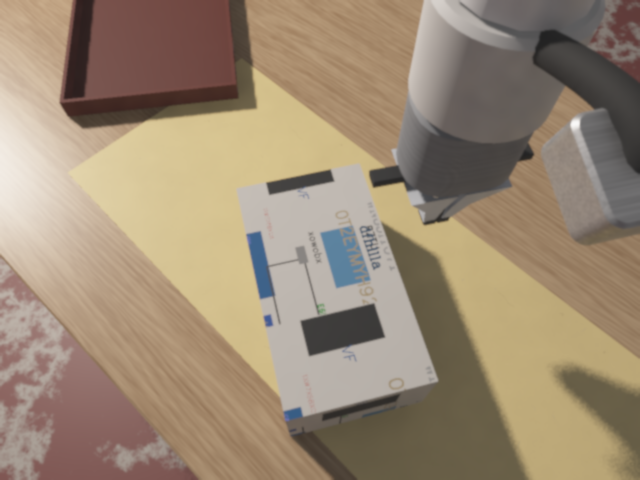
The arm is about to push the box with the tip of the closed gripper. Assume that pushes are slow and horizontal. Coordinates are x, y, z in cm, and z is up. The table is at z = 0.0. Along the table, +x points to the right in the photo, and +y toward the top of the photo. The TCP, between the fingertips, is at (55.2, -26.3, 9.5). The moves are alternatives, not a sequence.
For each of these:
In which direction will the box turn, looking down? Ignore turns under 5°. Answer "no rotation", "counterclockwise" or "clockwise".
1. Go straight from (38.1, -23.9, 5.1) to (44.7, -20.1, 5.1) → clockwise
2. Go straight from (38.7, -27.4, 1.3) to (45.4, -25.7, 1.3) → clockwise
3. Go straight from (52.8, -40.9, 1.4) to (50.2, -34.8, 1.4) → no rotation
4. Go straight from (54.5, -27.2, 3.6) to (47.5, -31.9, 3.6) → clockwise
